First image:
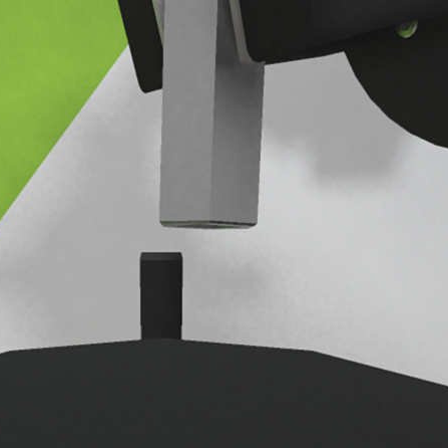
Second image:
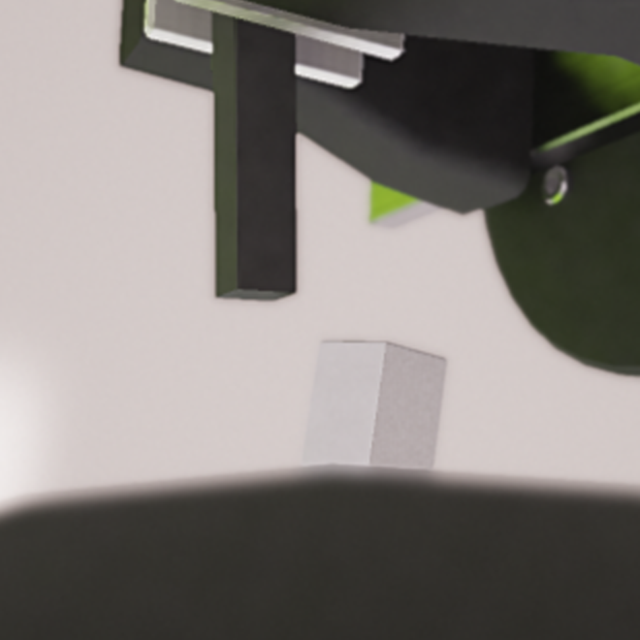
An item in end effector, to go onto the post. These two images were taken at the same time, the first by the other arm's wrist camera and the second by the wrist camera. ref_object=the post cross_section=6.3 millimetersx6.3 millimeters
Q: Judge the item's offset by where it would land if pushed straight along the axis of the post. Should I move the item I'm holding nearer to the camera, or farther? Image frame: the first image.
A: I should move it farther.
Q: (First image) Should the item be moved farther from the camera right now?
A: Yes
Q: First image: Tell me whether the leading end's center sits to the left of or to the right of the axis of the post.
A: Right
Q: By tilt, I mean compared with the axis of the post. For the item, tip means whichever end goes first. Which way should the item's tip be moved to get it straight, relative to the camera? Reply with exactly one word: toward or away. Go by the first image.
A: away
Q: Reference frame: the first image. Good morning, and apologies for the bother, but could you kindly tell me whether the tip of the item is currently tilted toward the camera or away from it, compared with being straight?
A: Toward
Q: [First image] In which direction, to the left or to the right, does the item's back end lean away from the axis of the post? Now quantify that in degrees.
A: Right, 1°
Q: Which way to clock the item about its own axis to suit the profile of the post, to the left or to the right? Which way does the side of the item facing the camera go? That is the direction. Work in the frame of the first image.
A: Left
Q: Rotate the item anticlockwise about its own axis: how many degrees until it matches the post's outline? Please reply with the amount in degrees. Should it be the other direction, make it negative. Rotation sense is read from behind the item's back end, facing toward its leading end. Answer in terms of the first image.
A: -27
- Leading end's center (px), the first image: [206, 226]
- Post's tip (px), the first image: [161, 256]
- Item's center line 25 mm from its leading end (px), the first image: [214, 19]
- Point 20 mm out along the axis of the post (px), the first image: [161, 114]
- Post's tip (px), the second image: [255, 296]
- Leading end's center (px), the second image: [381, 355]
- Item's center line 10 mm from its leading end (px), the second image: [366, 460]
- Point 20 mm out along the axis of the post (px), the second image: [257, 508]
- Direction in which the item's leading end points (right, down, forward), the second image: [0.15, -0.98, 0.16]
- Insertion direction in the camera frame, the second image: [-0.01, -1.00, 0.05]
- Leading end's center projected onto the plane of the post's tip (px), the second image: [380, 293]
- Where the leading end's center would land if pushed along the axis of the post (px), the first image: [205, 271]
